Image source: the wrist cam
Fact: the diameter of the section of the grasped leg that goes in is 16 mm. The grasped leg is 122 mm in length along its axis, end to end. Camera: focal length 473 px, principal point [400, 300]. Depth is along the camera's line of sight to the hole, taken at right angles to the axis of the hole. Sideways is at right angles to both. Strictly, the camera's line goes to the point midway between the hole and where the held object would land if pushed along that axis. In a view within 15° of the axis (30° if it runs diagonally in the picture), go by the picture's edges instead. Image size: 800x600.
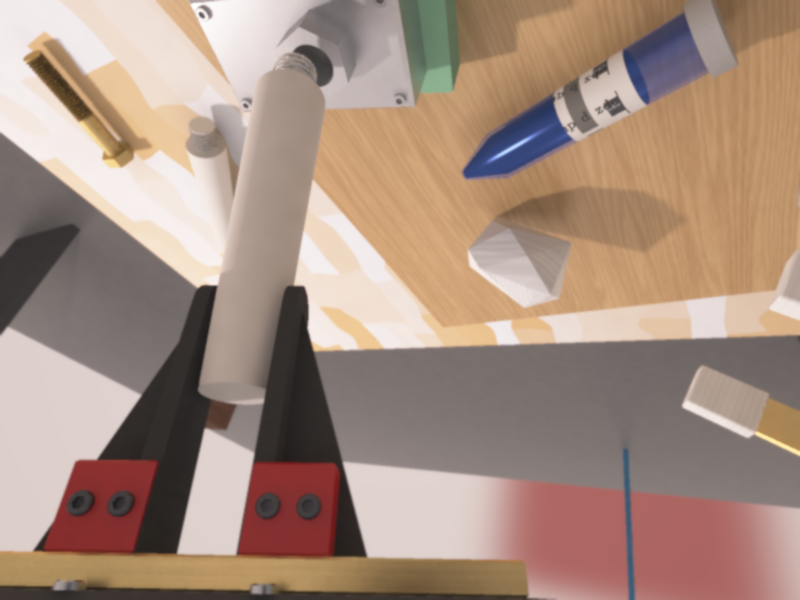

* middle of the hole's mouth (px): [312, 66]
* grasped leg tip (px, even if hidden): [295, 71]
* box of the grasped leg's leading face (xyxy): [275, 52, 315, 88]
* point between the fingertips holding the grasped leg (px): [258, 290]
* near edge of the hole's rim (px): [321, 50]
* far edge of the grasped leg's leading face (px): [288, 85]
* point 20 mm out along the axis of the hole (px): [295, 97]
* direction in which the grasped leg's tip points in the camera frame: [0.01, -0.88, 0.48]
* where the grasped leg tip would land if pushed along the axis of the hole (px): [304, 55]

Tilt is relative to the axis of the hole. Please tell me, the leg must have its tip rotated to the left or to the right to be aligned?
To the right.

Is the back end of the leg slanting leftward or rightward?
It slants rightward.

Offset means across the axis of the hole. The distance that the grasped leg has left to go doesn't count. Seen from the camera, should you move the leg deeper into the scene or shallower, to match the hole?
Deeper

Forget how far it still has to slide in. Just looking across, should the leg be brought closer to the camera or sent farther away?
farther away
